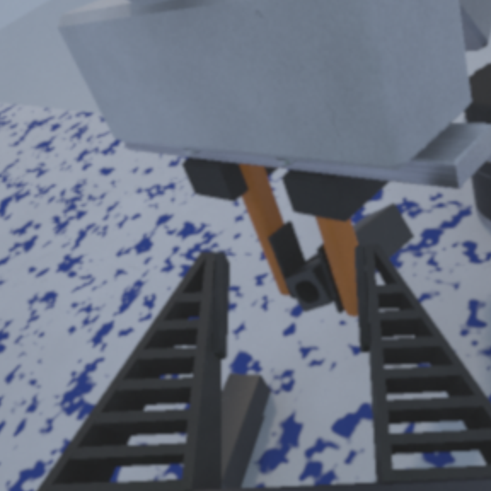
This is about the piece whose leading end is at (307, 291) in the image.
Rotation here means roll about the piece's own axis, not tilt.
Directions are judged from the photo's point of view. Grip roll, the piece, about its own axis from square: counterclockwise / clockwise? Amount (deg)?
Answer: Counterclockwise, 28°

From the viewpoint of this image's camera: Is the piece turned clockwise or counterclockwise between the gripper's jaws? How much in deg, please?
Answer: Counterclockwise, 28°

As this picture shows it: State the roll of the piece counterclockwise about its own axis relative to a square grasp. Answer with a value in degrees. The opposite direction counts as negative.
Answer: +28
